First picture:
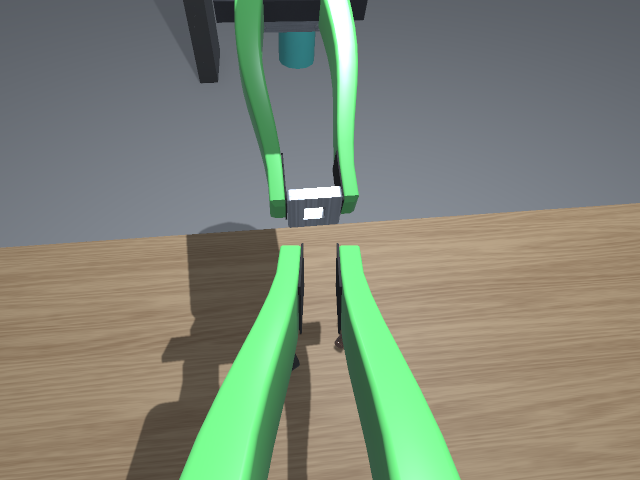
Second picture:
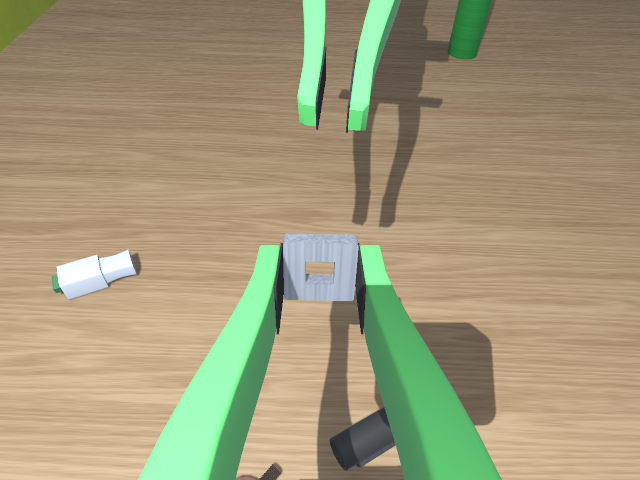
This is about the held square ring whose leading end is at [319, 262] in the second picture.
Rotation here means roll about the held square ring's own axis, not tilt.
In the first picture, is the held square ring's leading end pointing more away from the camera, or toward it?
toward
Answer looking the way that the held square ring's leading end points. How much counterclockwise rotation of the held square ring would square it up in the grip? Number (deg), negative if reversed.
+1
